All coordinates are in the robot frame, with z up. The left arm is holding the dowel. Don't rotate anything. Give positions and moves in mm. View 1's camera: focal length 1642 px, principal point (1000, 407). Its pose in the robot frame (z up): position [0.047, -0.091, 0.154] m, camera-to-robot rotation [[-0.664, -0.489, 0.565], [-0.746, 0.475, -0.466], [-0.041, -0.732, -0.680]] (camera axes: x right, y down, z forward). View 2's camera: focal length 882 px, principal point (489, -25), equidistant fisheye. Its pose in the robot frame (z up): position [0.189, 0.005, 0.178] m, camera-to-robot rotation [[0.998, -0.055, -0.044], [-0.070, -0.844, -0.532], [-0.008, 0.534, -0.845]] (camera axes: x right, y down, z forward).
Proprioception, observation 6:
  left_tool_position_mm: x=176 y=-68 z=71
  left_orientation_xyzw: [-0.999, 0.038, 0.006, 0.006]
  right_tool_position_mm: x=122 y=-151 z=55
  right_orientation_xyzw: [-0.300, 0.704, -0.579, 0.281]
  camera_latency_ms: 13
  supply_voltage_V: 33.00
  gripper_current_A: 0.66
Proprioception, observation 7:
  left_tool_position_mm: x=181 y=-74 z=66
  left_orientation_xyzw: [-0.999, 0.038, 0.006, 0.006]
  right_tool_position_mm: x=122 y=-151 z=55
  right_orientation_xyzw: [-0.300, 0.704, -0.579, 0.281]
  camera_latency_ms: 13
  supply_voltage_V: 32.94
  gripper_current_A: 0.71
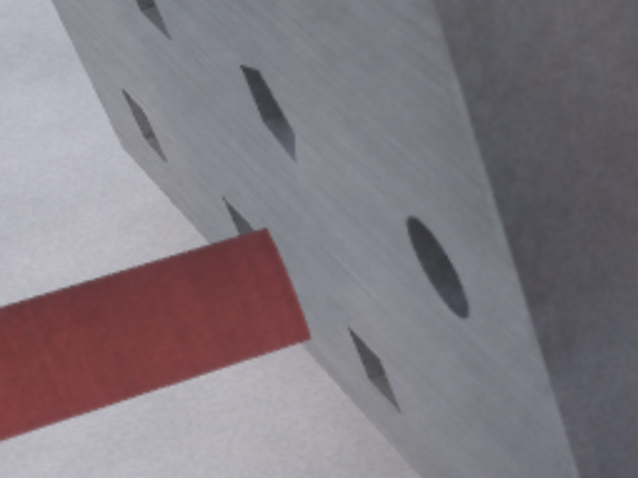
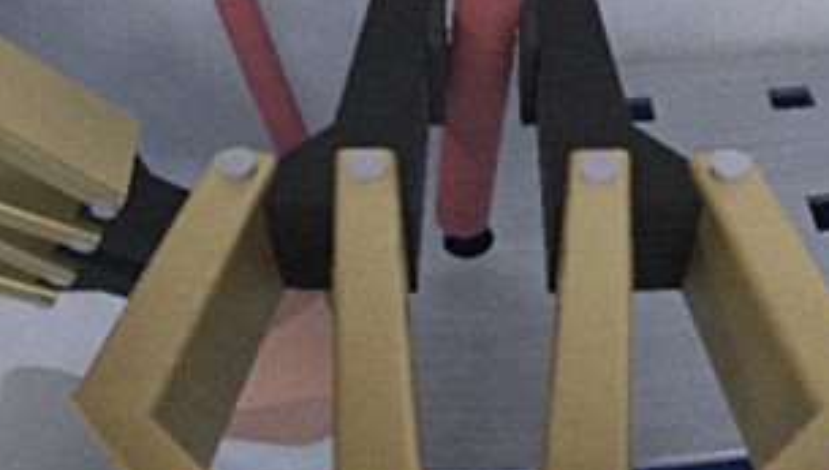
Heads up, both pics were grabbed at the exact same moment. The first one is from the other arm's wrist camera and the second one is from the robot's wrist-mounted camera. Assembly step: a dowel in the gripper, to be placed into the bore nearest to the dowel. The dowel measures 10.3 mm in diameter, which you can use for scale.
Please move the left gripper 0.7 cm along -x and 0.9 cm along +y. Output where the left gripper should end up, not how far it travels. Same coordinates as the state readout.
x=174 y=-65 z=66

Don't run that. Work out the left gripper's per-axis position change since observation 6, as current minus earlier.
x=5 y=-6 z=-5

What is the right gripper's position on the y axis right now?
-151 mm
